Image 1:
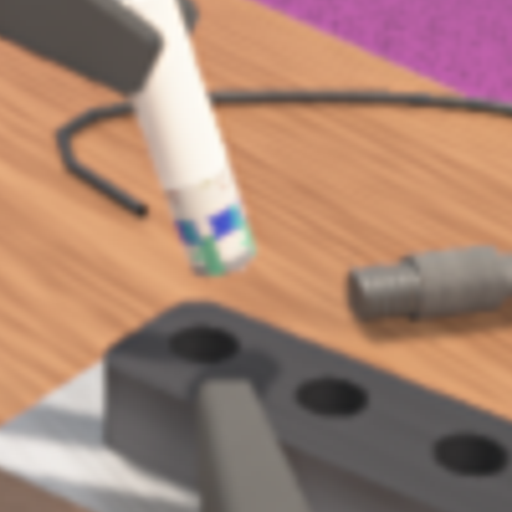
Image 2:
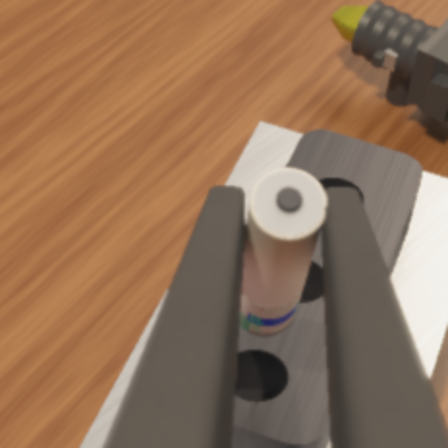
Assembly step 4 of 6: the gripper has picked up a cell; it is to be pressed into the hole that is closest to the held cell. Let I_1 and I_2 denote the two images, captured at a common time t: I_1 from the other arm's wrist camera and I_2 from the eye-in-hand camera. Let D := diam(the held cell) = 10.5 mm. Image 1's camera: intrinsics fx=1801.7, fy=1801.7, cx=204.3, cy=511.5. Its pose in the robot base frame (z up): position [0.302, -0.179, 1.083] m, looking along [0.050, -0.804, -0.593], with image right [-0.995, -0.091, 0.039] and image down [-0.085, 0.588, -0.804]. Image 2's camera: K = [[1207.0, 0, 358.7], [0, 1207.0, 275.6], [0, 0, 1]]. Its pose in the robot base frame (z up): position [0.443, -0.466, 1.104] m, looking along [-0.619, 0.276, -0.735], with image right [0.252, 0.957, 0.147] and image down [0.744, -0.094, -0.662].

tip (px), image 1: (224, 263)
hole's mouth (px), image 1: (203, 344)
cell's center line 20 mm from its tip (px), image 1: (184, 144)
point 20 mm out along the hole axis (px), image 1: (209, 232)
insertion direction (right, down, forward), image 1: [-0.04, 0.80, 0.59]
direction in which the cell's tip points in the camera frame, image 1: [0.30, 0.83, 0.47]
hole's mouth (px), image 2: (255, 375)
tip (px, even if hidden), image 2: (264, 308)
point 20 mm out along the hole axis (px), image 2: (266, 302)
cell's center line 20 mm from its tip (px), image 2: (274, 265)
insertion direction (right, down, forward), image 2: [-0.15, 0.66, 0.73]
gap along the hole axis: 15 mm
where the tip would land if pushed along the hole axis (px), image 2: (256, 362)
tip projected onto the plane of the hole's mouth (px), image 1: (220, 347)
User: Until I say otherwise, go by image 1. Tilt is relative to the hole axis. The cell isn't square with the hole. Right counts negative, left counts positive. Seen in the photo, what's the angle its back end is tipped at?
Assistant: 20.2°
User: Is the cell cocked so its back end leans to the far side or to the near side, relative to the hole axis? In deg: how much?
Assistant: 6.3° to the far side
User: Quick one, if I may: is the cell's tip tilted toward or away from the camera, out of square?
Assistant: Toward
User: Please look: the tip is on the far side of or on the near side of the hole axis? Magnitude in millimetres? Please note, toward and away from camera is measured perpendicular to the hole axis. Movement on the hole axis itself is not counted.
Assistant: 1 mm to the near side
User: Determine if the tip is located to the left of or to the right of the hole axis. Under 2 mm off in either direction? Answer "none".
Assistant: right
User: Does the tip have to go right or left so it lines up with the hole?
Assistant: left
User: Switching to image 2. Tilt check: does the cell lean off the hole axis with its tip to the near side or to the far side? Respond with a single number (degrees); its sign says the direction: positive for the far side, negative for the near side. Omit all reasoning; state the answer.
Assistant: 21.0
